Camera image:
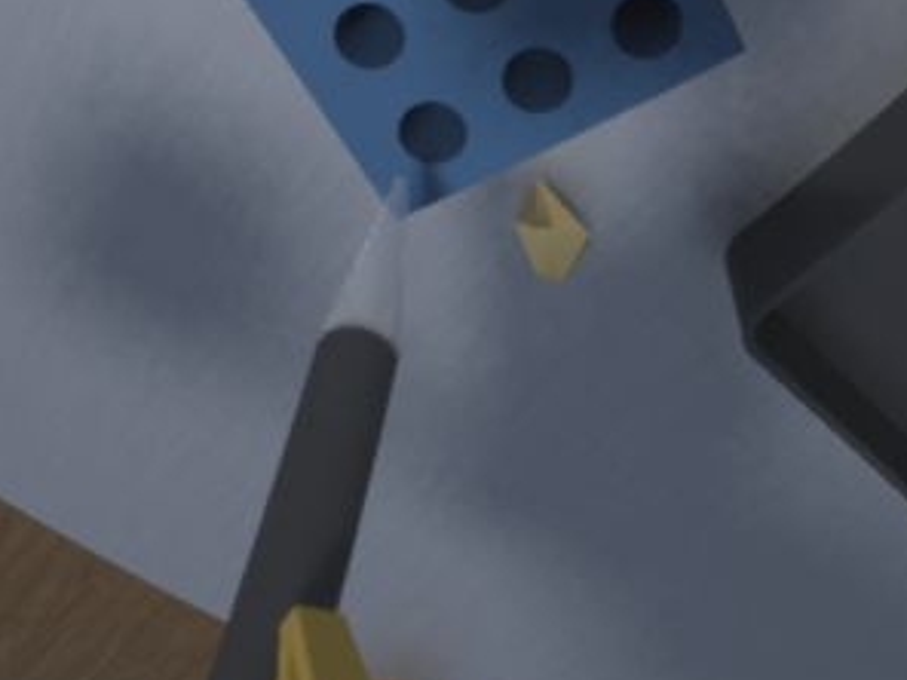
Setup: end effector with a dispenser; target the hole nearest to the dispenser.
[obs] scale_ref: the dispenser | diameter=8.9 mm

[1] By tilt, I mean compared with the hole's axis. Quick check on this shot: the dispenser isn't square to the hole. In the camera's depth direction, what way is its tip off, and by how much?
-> Toward the camera, 7°
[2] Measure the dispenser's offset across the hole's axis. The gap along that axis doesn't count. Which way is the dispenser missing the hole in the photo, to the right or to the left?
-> It's missing it to the left.
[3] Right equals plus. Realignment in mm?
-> 3 mm
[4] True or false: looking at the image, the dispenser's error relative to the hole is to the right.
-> False
